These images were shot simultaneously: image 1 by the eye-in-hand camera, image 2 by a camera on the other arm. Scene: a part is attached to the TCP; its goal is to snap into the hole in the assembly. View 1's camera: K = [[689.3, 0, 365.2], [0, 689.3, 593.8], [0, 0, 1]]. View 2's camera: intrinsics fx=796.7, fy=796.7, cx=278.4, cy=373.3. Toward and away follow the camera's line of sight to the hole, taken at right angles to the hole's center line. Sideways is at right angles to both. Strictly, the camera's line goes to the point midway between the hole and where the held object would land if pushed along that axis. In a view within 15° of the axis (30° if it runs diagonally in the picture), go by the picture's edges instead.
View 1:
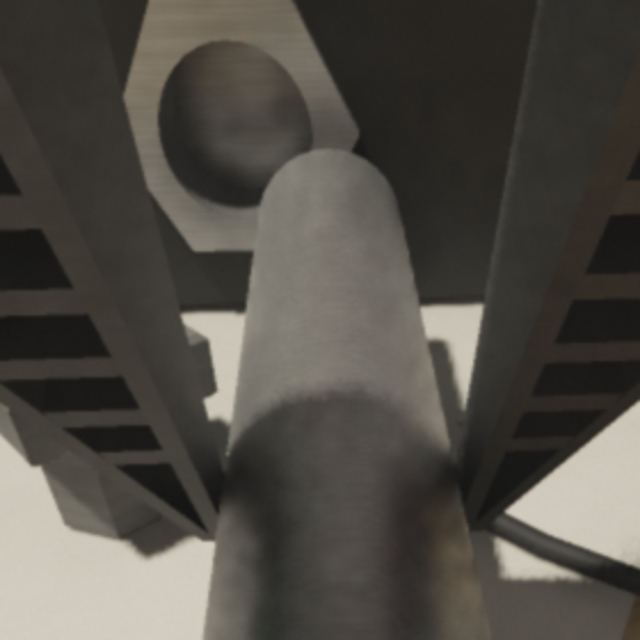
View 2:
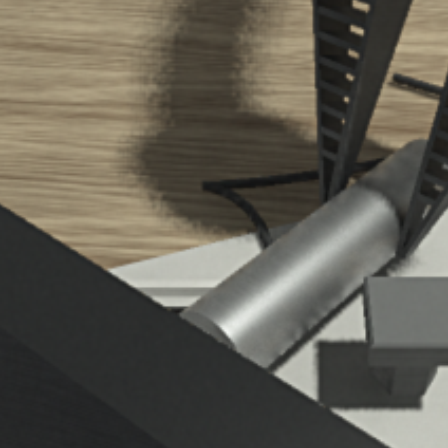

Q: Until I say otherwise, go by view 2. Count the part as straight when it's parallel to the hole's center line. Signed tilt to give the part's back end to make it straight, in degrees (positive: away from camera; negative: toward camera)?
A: -2.8°

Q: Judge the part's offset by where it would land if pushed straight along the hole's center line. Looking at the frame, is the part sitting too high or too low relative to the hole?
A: Too high

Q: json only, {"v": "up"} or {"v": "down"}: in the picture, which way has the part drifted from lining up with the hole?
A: {"v": "up"}

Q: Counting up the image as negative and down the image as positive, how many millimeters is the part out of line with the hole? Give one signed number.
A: -11 mm

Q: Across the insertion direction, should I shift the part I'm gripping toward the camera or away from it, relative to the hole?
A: I should shift it toward the camera.

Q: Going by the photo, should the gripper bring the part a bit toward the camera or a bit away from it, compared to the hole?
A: A bit toward the camera, 22 mm.

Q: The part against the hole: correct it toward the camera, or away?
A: toward the camera

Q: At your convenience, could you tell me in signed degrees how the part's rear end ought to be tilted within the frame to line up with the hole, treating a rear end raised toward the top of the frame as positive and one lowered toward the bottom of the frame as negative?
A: +1.7°

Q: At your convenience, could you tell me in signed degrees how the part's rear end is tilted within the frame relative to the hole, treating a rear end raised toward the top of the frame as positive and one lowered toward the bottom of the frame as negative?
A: -1.7°

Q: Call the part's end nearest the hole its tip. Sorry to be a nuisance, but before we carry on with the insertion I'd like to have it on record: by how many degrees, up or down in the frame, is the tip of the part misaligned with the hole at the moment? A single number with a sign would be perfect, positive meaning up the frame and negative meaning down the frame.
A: +1.7°
